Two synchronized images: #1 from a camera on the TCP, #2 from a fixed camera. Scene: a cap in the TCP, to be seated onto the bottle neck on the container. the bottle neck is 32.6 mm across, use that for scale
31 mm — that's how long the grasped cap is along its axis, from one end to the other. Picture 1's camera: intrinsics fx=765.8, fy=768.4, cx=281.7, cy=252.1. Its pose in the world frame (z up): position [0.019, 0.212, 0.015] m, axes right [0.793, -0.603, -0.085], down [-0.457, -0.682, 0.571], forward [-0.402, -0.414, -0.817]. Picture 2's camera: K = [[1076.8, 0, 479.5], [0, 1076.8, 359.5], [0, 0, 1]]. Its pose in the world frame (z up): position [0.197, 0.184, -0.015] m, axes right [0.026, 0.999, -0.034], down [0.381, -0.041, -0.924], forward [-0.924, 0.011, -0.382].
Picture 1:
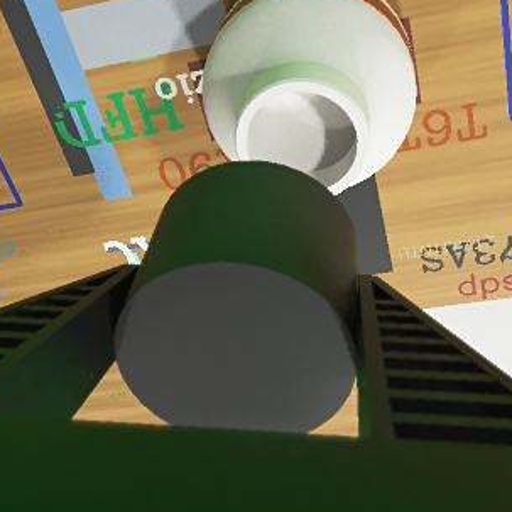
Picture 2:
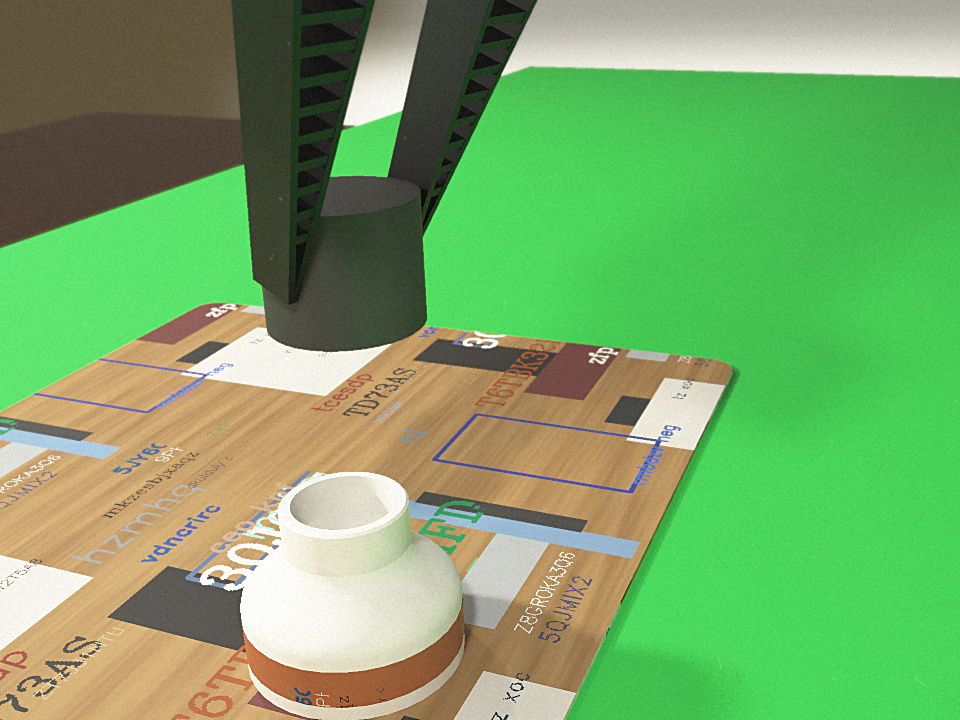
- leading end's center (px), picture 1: (256, 249)
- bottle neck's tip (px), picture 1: (301, 144)
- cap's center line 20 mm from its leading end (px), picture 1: (243, 317)
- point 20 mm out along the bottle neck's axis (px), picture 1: (295, 186)
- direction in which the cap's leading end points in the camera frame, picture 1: [0.08, -0.57, 0.82]
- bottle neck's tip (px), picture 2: (343, 501)
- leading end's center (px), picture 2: (347, 322)
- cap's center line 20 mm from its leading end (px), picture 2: (340, 240)
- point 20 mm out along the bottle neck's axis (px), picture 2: (336, 429)
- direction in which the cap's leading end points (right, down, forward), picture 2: [0.03, 0.92, 0.38]
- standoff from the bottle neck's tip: 46.3 mm
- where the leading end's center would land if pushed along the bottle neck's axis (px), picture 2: (362, 494)
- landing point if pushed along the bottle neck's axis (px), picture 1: (278, 137)

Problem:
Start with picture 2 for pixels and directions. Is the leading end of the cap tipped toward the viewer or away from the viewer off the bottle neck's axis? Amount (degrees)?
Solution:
0 deg

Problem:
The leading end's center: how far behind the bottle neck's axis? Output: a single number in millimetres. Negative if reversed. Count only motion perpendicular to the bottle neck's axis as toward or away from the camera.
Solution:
2.8

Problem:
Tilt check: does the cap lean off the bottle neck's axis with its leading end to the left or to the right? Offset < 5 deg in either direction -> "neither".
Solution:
neither

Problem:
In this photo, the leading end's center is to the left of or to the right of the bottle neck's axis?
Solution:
right

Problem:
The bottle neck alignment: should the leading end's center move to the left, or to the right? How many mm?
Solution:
4.9 mm left
